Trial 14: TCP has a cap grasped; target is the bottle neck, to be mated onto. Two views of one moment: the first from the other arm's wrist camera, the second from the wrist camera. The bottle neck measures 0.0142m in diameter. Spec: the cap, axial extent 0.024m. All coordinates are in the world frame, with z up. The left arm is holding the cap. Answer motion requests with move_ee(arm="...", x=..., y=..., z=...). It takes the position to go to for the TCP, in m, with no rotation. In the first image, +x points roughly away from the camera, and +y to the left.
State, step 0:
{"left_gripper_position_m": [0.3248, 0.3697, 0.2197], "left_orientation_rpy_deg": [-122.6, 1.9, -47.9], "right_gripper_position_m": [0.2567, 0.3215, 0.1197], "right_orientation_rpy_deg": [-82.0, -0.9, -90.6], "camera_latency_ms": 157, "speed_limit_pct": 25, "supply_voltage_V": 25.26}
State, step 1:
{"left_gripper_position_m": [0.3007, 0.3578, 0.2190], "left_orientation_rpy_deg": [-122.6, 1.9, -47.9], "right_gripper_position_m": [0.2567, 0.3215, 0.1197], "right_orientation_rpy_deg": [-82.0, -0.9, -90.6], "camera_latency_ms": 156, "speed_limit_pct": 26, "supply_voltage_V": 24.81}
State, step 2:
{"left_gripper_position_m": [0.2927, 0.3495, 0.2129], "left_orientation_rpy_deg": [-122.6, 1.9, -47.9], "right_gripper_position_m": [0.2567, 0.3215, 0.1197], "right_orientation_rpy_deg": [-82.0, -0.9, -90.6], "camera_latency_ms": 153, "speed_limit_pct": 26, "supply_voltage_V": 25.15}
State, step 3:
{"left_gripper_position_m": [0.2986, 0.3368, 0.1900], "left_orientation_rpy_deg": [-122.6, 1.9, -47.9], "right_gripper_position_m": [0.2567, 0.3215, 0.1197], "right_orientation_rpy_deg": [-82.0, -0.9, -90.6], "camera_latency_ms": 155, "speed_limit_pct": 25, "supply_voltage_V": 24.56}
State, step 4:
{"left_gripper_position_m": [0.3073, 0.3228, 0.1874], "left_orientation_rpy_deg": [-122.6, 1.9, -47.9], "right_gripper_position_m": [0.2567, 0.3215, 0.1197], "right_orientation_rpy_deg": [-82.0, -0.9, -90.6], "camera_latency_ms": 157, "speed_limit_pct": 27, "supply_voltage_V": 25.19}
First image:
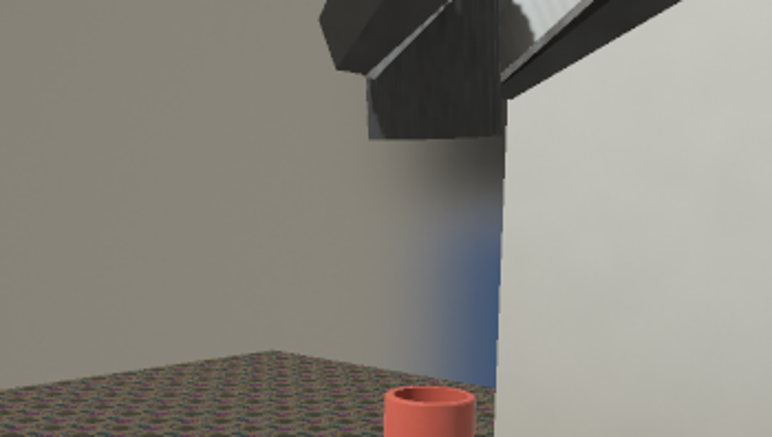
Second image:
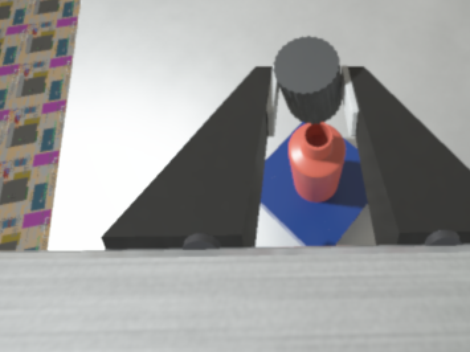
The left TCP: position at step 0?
[0.3248, 0.3697, 0.2197]

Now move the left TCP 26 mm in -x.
move_ee(arm="left", x=0.2813, y=0.3228, z=0.1874)

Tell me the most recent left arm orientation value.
[-122.6, 1.9, -47.9]
